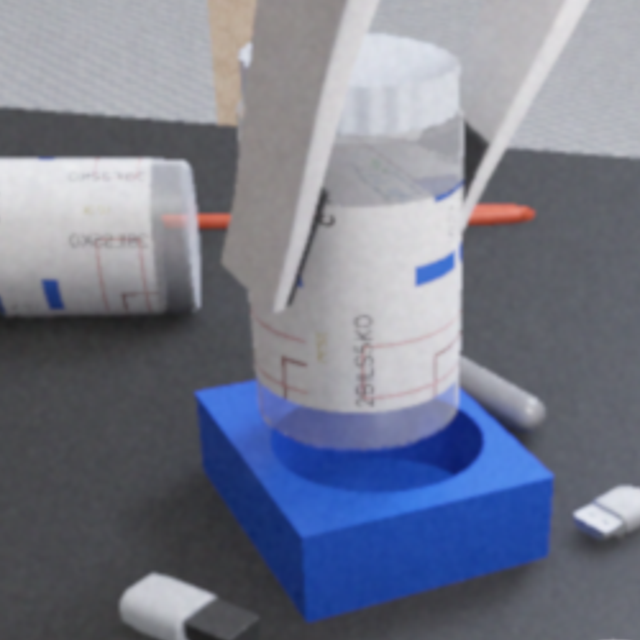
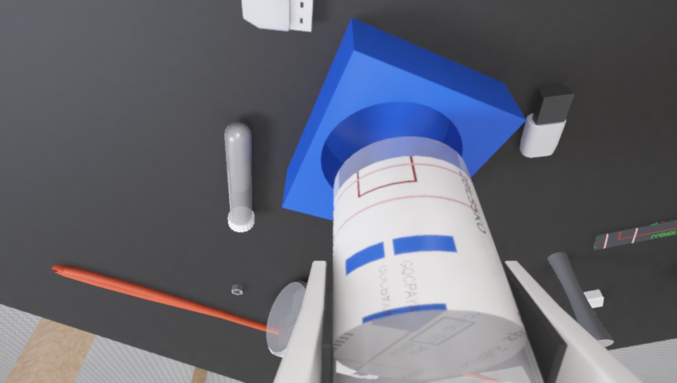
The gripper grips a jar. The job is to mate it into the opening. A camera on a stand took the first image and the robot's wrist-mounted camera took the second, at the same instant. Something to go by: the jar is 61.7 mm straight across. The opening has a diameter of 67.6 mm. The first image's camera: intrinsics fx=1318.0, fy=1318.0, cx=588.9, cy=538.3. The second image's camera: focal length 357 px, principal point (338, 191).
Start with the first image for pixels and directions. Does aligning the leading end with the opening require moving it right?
yes

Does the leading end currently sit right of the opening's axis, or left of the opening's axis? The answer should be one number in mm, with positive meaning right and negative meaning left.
-5.9

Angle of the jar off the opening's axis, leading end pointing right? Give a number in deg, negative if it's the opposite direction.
0

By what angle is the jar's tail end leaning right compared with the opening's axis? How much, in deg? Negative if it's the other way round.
0

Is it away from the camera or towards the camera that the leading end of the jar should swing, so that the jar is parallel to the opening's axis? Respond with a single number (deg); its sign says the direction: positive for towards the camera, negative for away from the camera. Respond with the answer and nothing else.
0
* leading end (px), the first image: (359, 405)
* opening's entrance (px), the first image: (378, 438)
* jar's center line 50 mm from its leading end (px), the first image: (355, 254)
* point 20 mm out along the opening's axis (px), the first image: (377, 381)
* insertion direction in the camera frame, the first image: [-0.07, 0.83, 0.55]
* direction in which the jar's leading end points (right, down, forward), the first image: [-0.07, 0.83, 0.55]
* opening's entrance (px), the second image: (390, 161)
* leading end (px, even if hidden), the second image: (399, 185)
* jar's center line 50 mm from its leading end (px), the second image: (414, 281)
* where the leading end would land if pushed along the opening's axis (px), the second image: (396, 169)
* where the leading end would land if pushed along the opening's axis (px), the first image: (359, 436)
